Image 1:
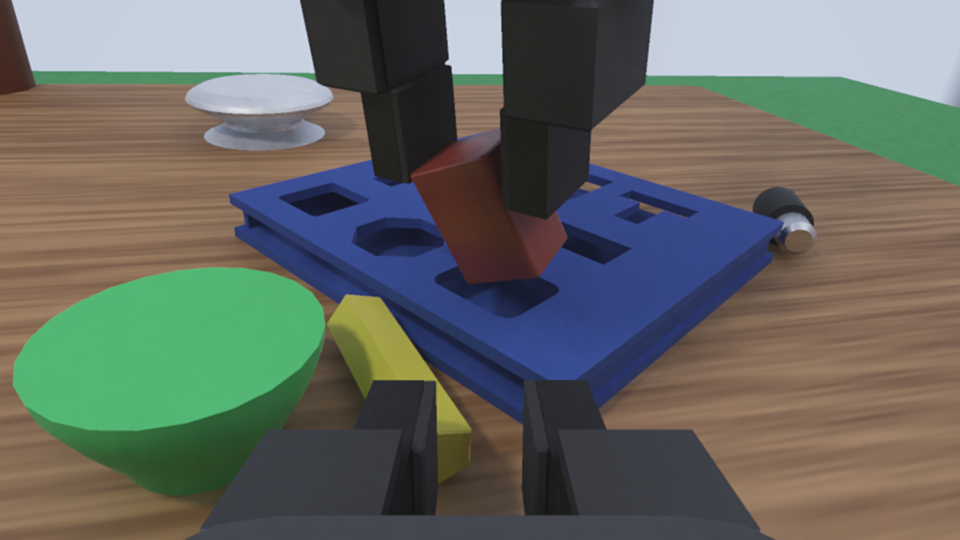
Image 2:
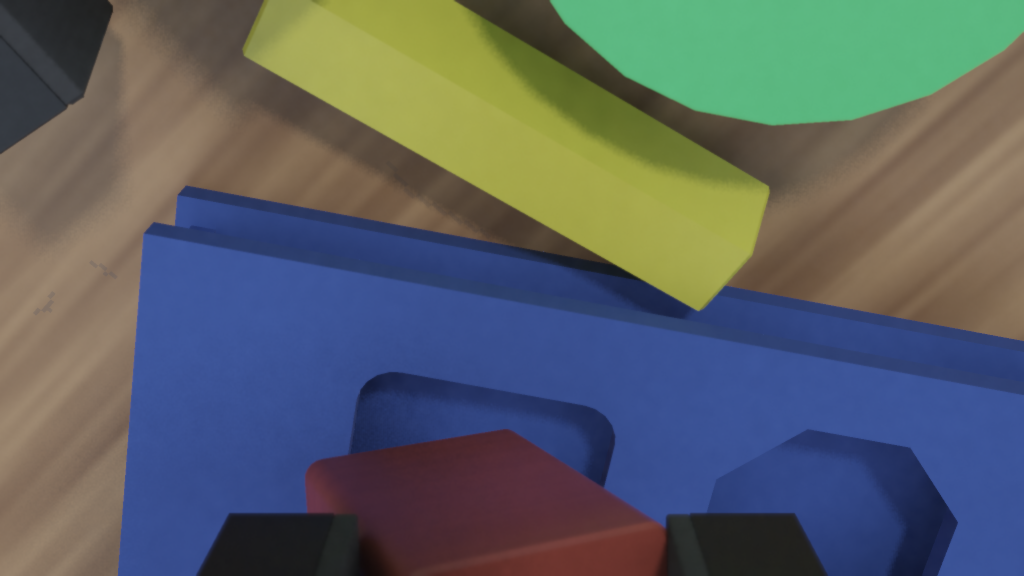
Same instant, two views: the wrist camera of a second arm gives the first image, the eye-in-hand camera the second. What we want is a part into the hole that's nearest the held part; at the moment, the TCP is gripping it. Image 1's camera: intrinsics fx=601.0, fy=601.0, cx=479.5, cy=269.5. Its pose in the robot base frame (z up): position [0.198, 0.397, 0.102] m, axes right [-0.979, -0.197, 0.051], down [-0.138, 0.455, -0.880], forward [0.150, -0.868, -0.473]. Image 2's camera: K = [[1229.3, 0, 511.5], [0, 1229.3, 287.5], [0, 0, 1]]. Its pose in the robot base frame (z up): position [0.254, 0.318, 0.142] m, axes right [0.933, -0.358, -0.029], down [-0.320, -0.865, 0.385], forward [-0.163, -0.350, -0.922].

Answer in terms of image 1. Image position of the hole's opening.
[496, 284]
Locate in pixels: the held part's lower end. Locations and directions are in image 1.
[517, 261]
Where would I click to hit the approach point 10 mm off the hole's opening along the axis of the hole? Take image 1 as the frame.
[498, 252]
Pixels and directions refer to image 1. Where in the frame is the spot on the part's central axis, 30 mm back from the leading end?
[470, 164]
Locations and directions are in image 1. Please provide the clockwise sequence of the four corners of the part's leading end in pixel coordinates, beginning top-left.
[499, 247], [568, 237], [538, 277], [467, 284]
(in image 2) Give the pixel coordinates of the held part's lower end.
[419, 527]
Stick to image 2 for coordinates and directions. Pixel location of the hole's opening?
[474, 481]
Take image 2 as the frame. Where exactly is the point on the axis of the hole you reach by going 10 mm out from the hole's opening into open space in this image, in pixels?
[469, 529]
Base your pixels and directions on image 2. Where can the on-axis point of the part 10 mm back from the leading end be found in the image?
[449, 558]
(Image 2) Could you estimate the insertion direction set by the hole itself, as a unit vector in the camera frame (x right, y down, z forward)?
[0.03, -0.39, 0.92]
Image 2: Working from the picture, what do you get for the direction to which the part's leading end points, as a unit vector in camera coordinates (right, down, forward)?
[-0.39, -0.14, 0.91]
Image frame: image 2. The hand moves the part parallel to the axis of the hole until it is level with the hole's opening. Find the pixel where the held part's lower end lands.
[426, 485]
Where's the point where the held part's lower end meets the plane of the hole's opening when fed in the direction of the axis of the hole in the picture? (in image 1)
[514, 289]
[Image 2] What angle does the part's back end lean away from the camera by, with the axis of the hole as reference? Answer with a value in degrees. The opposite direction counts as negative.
-17
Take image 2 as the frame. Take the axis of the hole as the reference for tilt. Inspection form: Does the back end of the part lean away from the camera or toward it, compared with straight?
The back end leans 17° toward the camera.
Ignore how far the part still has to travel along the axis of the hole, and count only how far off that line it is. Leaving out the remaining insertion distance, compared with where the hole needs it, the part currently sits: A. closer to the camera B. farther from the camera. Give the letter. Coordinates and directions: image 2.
B
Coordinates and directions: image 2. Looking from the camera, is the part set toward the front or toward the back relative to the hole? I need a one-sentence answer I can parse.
It is set toward the back.
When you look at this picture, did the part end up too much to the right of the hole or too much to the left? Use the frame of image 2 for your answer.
left
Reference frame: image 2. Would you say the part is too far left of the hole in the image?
Yes
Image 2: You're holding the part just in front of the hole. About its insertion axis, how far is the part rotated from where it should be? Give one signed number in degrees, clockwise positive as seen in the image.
-11°
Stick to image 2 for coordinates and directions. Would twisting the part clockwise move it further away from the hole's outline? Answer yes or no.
No
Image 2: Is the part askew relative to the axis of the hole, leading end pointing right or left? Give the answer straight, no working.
left
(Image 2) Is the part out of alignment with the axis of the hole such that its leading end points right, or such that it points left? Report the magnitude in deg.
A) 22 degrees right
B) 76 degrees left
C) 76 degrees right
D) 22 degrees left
D
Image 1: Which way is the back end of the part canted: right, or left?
It's canted left.
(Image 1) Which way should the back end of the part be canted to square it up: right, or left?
It should be canted right.
